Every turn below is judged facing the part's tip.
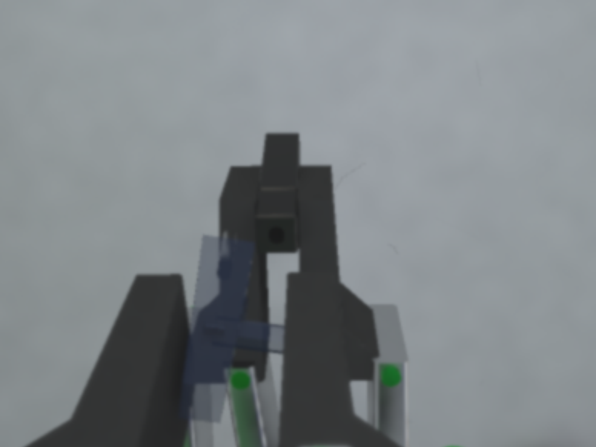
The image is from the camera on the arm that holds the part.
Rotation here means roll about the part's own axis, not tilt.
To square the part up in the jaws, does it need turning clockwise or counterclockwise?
clockwise
